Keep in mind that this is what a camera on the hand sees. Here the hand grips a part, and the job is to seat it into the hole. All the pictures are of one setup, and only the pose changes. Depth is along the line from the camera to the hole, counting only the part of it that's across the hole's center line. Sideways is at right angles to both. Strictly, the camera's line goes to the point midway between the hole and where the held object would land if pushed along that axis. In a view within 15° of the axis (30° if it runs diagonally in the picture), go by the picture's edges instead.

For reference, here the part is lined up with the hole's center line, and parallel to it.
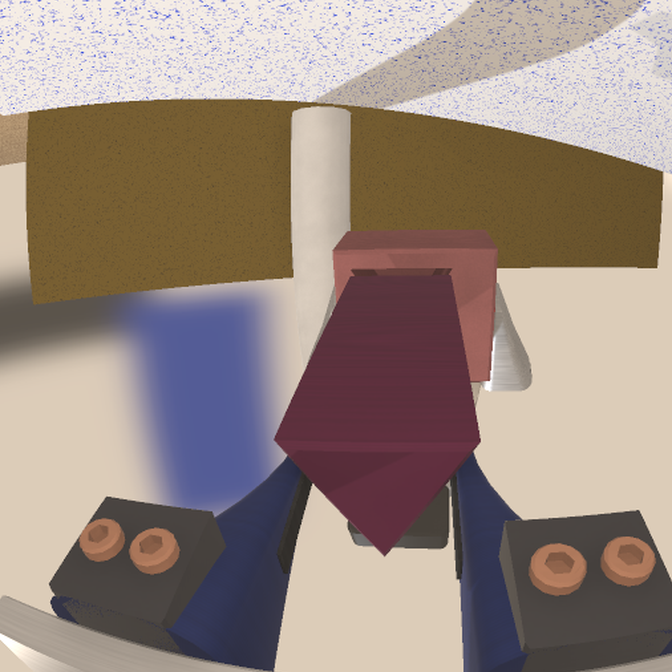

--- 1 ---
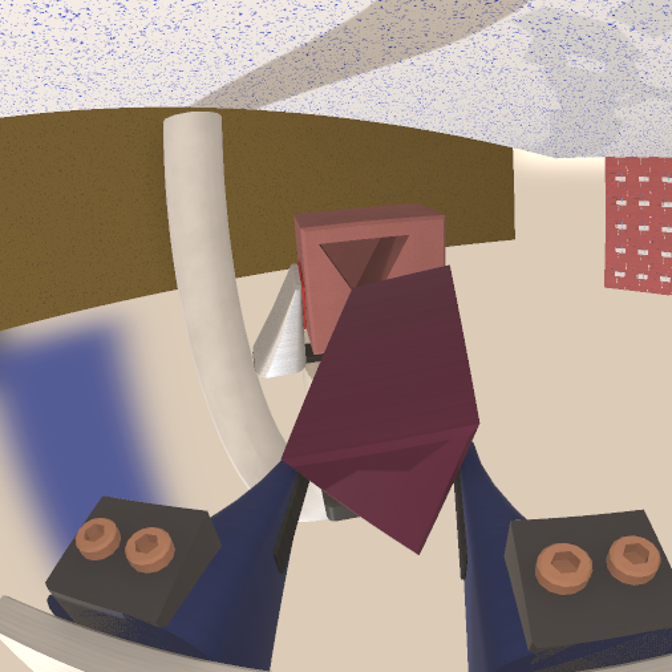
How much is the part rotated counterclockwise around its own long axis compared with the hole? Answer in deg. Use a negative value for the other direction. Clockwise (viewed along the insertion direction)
+13

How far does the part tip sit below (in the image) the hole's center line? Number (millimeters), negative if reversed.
+6.7

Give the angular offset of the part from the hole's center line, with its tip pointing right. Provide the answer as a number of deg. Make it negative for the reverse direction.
+20

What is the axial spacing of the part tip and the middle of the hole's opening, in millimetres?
29.6 mm

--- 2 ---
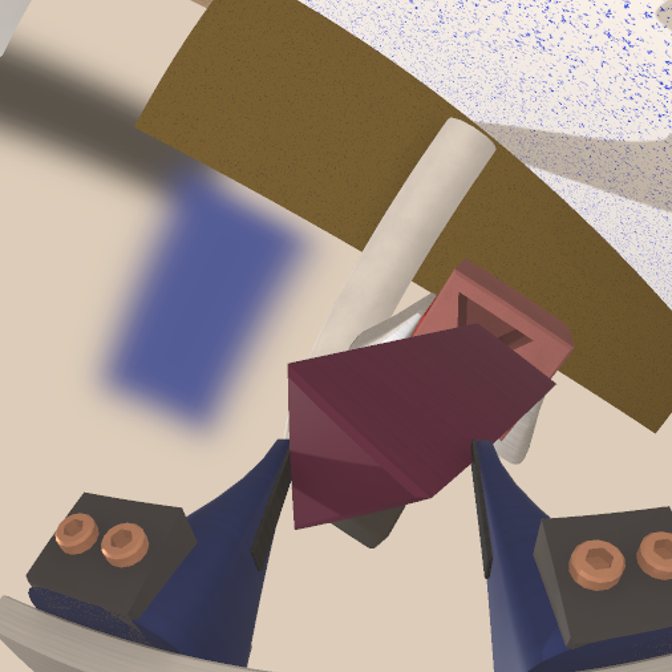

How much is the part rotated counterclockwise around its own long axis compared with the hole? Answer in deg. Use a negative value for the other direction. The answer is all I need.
+1

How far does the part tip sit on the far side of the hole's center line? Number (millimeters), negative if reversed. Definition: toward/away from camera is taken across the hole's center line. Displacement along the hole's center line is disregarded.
+2.0

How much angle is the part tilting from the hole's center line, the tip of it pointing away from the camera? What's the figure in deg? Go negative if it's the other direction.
+7

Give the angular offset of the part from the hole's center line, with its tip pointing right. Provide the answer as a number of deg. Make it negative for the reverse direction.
+17

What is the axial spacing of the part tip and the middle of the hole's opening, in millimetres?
32.2 mm

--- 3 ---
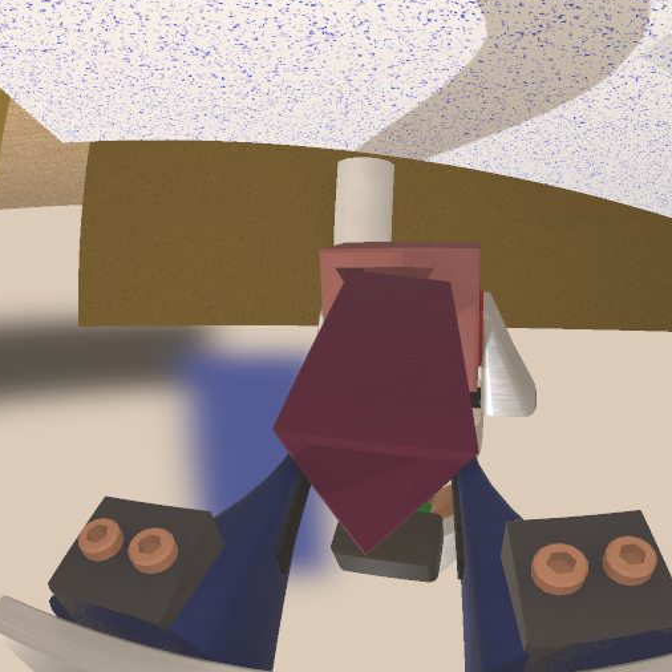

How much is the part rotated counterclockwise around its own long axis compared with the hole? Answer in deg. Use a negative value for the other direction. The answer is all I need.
-8

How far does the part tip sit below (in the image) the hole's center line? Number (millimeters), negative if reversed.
+1.0

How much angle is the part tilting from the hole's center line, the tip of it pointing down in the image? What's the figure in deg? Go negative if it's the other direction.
-9

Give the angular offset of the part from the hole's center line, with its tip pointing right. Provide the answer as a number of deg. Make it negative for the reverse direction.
-7

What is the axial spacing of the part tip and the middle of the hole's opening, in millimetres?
5.0 mm

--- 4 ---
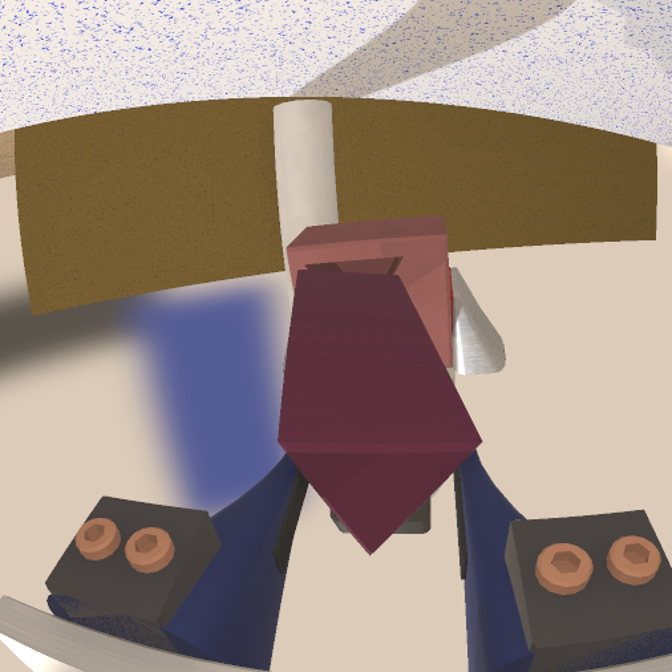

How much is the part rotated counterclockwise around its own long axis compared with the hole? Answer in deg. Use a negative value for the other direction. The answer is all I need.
-12

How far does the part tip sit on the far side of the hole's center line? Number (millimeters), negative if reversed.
+1.1

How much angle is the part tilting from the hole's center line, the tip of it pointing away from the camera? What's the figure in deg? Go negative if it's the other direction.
+5

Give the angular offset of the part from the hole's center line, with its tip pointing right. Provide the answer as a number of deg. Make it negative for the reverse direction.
-10

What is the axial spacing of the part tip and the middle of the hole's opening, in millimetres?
10.3 mm

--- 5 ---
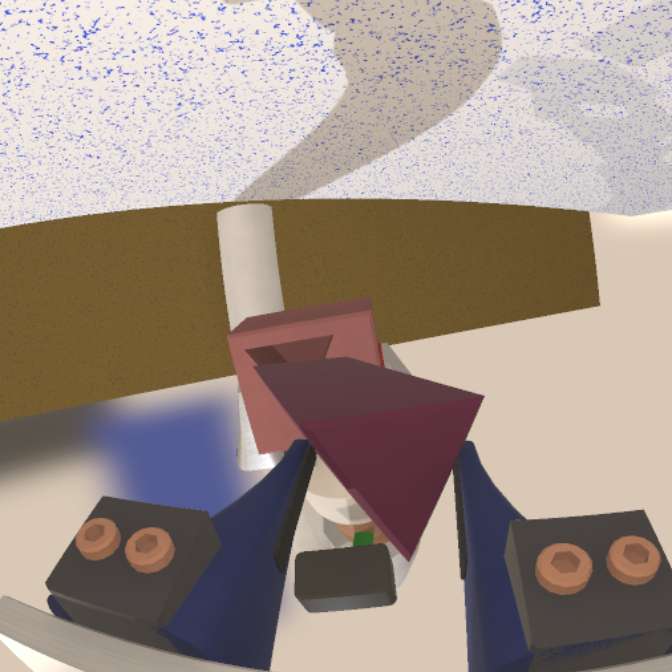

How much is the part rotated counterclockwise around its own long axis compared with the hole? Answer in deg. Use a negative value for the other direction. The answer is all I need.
-8

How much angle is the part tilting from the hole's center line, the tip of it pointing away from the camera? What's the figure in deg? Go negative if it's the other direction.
+18

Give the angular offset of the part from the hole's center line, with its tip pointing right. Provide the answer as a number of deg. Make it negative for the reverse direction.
-12

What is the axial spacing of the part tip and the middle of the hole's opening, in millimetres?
18.6 mm

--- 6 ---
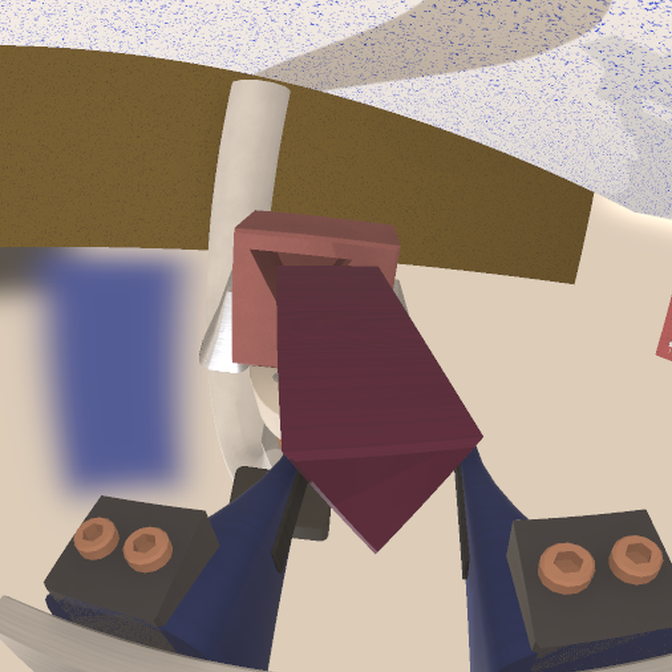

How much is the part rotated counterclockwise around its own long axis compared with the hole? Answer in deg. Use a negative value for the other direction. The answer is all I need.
+3

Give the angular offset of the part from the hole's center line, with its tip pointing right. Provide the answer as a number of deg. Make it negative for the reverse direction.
-10

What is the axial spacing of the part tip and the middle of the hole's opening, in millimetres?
5.4 mm
